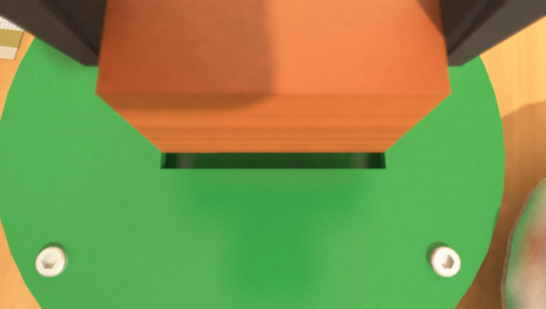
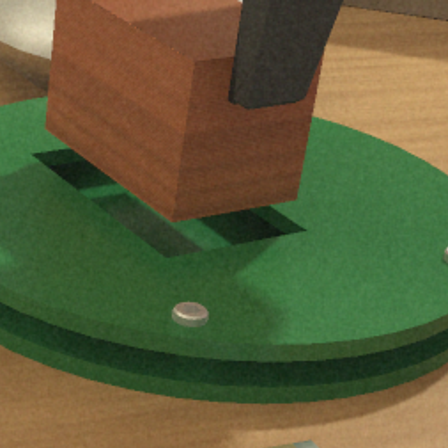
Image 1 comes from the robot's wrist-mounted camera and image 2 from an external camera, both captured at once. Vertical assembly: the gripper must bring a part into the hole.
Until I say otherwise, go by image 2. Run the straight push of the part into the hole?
Yes. It's lined up and straight, so slide it straight in.

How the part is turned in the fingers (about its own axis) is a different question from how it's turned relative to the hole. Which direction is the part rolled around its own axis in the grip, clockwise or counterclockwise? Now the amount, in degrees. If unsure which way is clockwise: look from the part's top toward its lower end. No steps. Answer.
0.0°

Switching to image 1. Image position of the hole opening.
(273,101)

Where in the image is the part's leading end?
(273,89)

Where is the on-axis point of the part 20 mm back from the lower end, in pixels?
(273,44)

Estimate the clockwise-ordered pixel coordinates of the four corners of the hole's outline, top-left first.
(170,39), (375,39), (386,169), (160,169)

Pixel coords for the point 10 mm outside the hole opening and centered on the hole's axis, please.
(273,84)

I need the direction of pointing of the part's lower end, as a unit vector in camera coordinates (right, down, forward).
[0.00, 0.25, 0.97]

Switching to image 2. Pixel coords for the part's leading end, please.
(166,163)

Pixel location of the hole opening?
(163,190)

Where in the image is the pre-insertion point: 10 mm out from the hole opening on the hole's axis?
(169,147)

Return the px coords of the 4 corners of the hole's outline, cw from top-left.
(30,153), (161,134), (307,230), (166,258)

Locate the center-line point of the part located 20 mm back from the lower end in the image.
(178,74)

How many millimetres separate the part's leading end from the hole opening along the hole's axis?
6.4 mm

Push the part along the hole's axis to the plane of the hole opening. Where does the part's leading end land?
(162,191)

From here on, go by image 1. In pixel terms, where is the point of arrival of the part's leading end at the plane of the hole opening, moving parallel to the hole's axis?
(273,100)
